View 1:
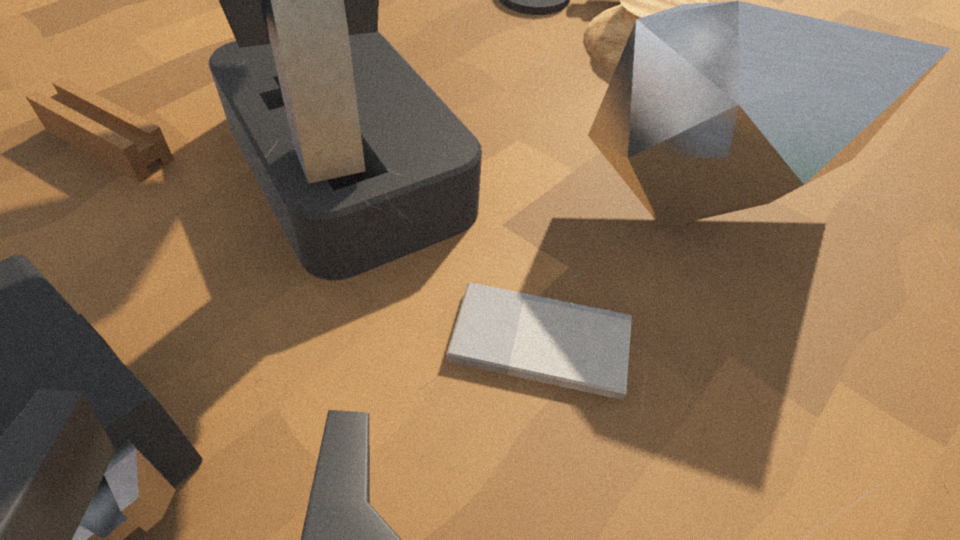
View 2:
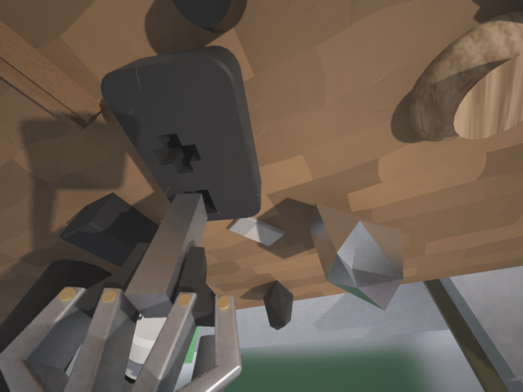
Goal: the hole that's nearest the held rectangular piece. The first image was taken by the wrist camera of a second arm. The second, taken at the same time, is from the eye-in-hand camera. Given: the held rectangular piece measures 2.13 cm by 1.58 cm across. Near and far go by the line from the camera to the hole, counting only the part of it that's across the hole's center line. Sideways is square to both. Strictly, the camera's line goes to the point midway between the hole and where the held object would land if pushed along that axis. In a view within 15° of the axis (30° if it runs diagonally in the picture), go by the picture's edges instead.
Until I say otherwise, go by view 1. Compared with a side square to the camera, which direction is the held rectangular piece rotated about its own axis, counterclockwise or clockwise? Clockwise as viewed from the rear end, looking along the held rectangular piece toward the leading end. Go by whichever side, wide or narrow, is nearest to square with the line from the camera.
counterclockwise
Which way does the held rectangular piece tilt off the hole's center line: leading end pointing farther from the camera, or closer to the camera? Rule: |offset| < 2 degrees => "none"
closer
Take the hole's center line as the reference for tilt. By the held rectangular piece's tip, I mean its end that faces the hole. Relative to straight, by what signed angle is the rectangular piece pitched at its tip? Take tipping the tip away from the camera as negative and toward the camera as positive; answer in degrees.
+7°
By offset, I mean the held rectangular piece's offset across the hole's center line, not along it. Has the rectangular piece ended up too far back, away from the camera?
No
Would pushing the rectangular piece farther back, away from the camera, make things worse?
No
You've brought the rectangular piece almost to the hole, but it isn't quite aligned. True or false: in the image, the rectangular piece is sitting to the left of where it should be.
True
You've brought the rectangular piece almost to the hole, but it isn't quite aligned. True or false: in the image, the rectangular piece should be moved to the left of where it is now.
False
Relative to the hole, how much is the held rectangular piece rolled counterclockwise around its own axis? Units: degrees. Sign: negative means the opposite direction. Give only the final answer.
-7
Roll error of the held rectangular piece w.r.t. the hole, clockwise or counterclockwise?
clockwise
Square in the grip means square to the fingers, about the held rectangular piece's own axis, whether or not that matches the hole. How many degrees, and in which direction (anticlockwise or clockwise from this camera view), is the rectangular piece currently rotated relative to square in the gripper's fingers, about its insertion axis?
7°, anticlockwise
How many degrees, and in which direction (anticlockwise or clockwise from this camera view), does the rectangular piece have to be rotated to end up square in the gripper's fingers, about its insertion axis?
7°, clockwise
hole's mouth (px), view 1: (345, 158)
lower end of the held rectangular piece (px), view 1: (328, 157)
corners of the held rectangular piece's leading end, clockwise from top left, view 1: (292, 143), (345, 133), (365, 171), (308, 183)
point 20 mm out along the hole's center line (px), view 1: (336, 99)
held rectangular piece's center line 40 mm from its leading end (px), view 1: (303, 14)
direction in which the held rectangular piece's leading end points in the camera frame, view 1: [-0.02, 0.72, 0.69]
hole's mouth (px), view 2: (200, 203)
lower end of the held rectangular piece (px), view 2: (192, 206)
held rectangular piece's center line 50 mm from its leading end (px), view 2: (166, 274)
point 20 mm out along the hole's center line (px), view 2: (193, 226)
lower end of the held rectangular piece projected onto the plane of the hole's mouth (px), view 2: (193, 203)
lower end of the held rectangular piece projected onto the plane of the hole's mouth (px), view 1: (329, 163)
